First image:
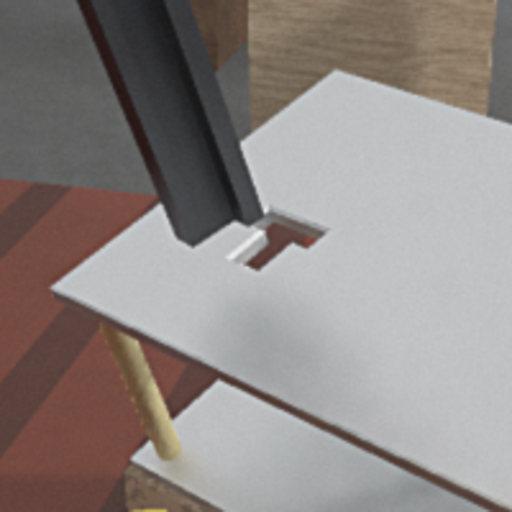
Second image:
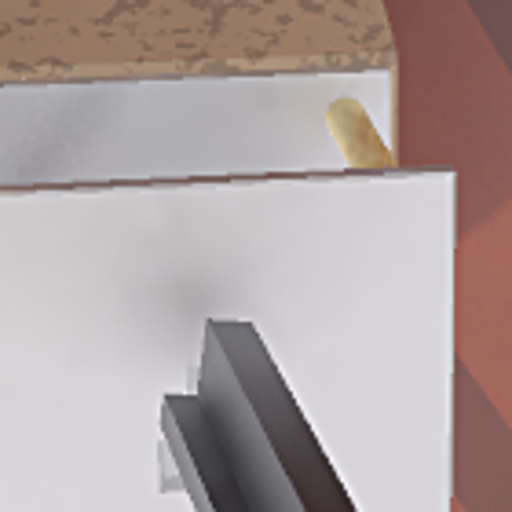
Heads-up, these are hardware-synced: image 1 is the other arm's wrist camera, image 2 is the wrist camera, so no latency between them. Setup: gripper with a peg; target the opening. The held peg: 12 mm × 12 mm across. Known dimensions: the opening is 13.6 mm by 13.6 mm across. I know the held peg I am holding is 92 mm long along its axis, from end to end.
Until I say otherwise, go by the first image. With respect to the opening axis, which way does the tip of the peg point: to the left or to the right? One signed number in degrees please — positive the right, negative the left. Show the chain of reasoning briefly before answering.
Tip at (214, 224)
30 mm back along its center line: (146, 50)
If it were straight, that would be at (157, 52)
The difference has a component of 10.1 px to the left
At about 7.12 px/mm, that's 10.1 / 7.12 = 1.4 mm
Its rear end leans asin(1.4 / 30) = 3° that way, so its tip points to the right
Final answer: 3
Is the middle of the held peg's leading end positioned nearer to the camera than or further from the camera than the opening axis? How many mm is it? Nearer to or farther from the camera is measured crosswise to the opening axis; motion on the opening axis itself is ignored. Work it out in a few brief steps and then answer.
The first image: tip at (214, 224), opening at (271, 240)
The second image: tip at (222, 374), opening at (223, 428)
Let g be the gap along the axis, d the offset away from the first image's camera, and s the offset to the right in the first image
s ≈ -8.1 mm
In the first image it looks 4.7 mm out along the axis: 0.81 g + 0.58 d + 0.01 s = 4.7
In the second image it looks 1.4 mm across the axis (right is positive): 0.66 d - 0.75 s = 1.4
Solving: g = 11.0 mm, d = -7.1 mm
Final answer: 7.1 mm nearer
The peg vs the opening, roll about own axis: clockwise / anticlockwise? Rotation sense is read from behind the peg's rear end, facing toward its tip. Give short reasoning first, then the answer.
Across its tip, its midline runs from (184, 243) to (243, 205)
Matched to the opening, that would run from (188, 245) to (239, 203)
So it's rolled about 9° clockwise
Final answer: clockwise
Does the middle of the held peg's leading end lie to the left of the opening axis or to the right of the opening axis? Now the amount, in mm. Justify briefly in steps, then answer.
Tip at (214, 224), opening at (271, 240)
Gap along the axis ≈ 11.0 mm
Pushed straight in, it lands at (232, 277)
Its miss has a component of 48.4 px to the left
Scale that way ≈ 6.01 px/mm
Offset = 48.4 / 6.01 = 8.1 mm
Final answer: 8.1 mm left
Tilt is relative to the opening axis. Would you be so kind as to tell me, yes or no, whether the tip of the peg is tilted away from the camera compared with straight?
No
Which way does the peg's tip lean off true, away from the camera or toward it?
Toward
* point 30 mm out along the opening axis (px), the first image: (225, 82)
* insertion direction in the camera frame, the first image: [0.11, 0.66, 0.74]
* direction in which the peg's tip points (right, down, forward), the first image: [0.17, 0.68, 0.71]
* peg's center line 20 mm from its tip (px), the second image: (258, 447)
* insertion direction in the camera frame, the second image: [-0.17, -0.46, 0.87]
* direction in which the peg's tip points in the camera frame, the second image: [-0.24, -0.45, 0.86]
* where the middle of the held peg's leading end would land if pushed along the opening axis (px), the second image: (211, 337)
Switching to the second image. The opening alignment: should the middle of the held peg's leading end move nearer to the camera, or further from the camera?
further
